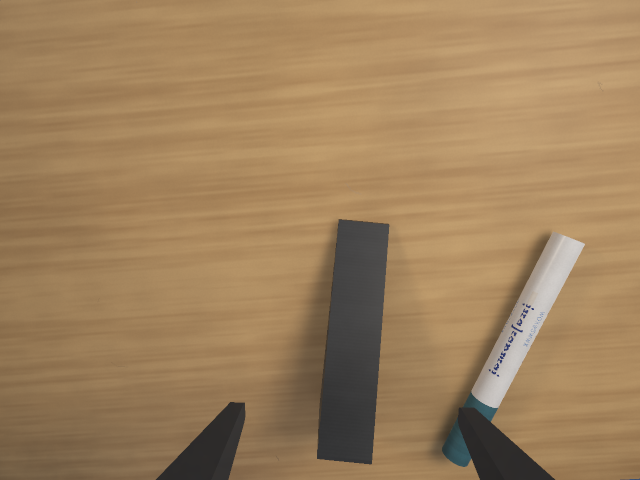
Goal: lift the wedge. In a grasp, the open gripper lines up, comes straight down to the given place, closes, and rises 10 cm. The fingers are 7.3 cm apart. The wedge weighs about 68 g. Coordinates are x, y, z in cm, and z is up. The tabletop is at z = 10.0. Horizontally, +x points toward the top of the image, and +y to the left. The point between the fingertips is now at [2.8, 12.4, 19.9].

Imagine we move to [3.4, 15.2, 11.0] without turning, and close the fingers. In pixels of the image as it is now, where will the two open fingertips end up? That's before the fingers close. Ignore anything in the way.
[225, 303] and [359, 305]

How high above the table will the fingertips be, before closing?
1.0 cm

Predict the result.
A finger hits the wedge on the way in.
